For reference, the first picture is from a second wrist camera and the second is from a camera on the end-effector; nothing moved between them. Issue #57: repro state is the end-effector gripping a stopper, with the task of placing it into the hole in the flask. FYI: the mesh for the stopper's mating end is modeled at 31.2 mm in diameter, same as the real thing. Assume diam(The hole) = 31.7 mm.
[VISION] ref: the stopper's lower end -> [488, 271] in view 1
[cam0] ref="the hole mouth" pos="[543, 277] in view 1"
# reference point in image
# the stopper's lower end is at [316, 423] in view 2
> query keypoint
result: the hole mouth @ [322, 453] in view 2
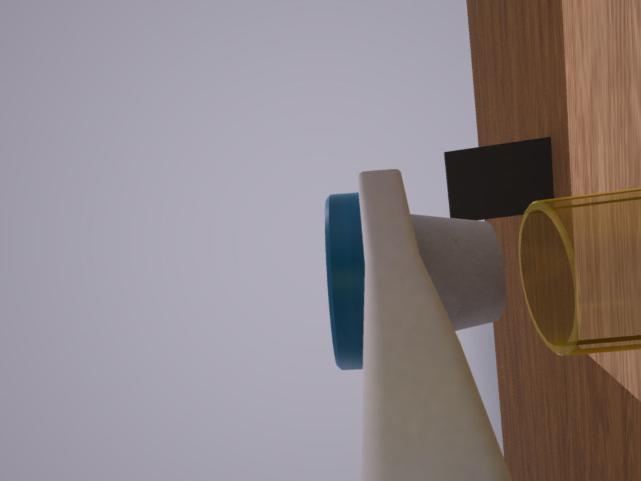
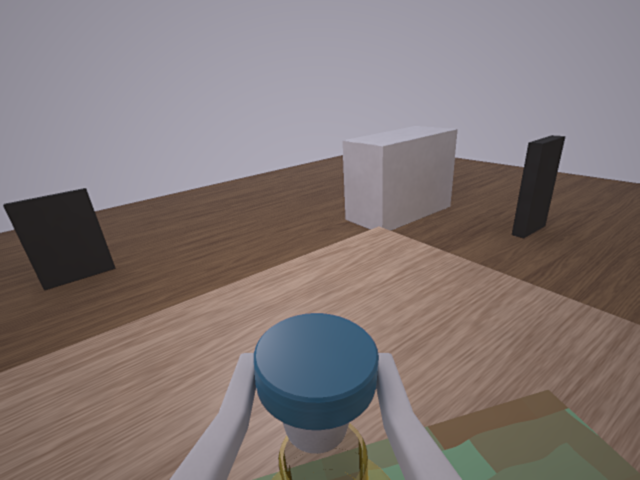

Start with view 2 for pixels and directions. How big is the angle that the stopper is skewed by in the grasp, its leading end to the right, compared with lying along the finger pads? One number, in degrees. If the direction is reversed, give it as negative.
0
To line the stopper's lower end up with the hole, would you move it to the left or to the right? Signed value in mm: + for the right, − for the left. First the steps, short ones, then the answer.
Leading end at [316, 423], hole at [322, 453]
Gap along the axis ≈ 11.1 mm
Pushed straight in, it lands at [318, 442]
Its miss has a component of 3.4 px to the left
Scale that way ≈ 2.47 px/mm
Offset = 3.4 / 2.47 = 1.4 mm
Answer: 1.4
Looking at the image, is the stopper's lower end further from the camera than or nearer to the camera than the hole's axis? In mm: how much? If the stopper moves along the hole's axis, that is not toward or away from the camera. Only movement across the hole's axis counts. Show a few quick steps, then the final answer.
View 2: leading end at [316, 423], hole at [322, 453]
View 1: leading end at [488, 271], hole at [543, 277]
Let g be the gap along the axis, d the offset away from view 2's camera, and s the offset to the right in view 2
s ≈ -1.4 mm
In view 2 it looks 10.4 mm out along the axis: 0.56 g + 0.83 d + 0.01 s = 10.4
In view 1 it looks 11.9 mm out along the axis: 0.95 g + 0.21 d - 0.24 s = 11.9
Solving: g = 11.0 mm, d = 5.1 mm
Answer: 5.1 mm further
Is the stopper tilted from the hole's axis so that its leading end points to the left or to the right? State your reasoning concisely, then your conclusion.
Leading end at [316, 423]
30 mm back along its center line: [316, 367]
If it were straight, that would be at [309, 367]
The difference has a component of 6.3 px to the right
At about 2.78 px/mm, that's 6.3 / 2.78 = 2.3 mm
Its back end leans asin(2.3 / 30) = 4° that way, so its leading end points to the left
Answer: Left
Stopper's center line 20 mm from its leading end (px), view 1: [406, 276]
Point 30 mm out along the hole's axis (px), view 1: [413, 290]
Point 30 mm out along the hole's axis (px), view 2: [317, 400]
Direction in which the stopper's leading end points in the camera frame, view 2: [0.00, 0.90, 0.43]
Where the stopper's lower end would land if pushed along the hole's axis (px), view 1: [535, 266]
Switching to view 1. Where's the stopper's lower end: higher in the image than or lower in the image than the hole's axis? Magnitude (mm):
2.8 mm higher
